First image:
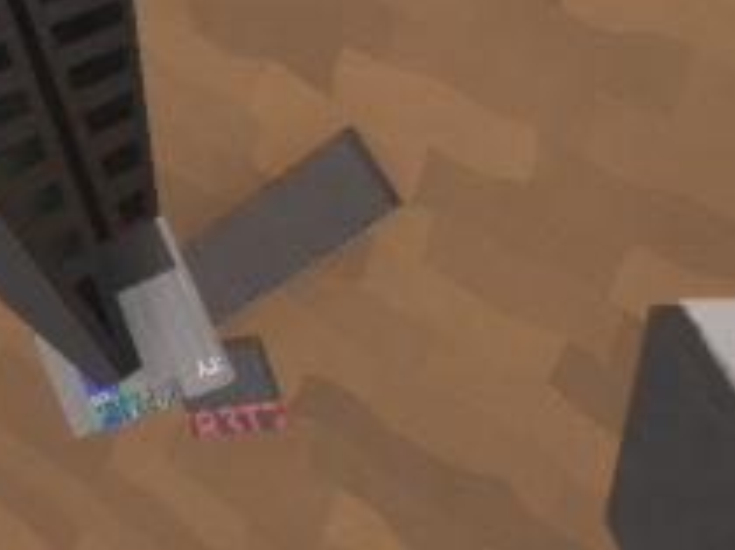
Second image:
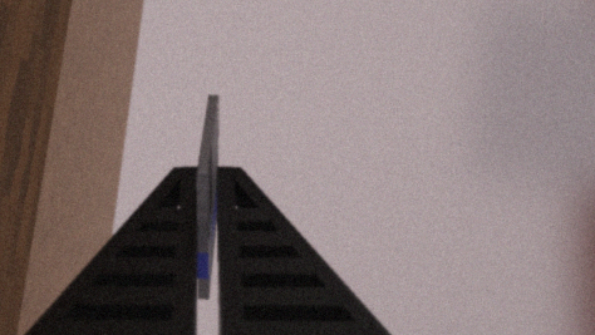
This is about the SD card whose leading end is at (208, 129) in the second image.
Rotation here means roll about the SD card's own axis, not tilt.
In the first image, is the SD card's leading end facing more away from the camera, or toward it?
toward
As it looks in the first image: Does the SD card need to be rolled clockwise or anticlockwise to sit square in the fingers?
anticlockwise
